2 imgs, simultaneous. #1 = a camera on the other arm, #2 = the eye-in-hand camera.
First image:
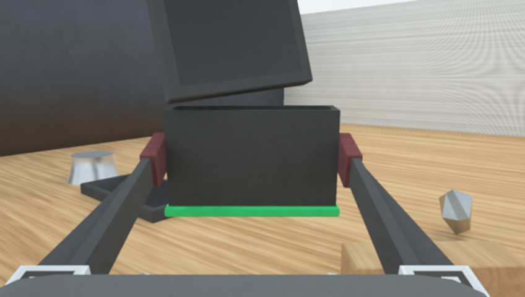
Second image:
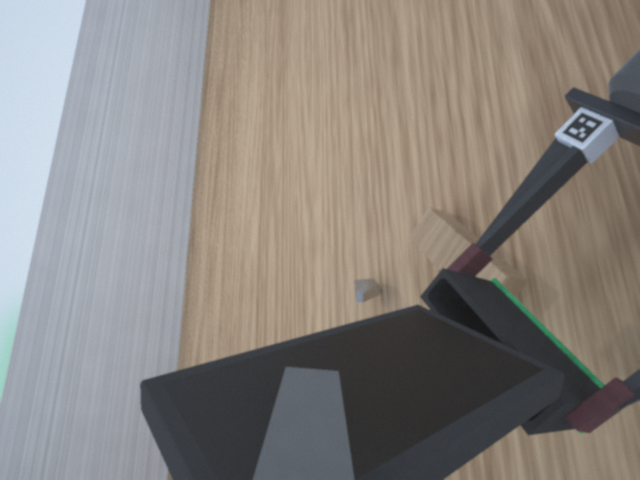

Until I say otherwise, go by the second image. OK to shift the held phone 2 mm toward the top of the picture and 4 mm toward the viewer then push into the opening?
No. That move goes the wrong way. Tilt the held phone's back end 17° toward the top of the picture, pivoting on its tip. Twist it 23° clockwise, as seen from its back end. Move the held phone 2 mm toward the top of the picture and 4 mm away from the viewer. Then guide it straight in.
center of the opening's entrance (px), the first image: (252, 107)
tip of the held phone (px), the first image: (243, 92)
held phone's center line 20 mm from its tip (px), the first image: (234, 48)
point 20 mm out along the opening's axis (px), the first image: (252, 62)
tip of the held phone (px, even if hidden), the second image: (478, 344)
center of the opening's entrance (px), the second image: (479, 340)
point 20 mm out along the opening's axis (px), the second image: (451, 337)
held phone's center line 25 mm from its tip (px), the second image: (441, 360)
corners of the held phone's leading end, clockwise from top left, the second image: (418, 305), (564, 373), (557, 397), (415, 323)
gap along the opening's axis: 7 mm
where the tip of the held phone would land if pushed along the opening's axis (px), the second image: (487, 345)
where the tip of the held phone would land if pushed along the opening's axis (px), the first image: (243, 107)
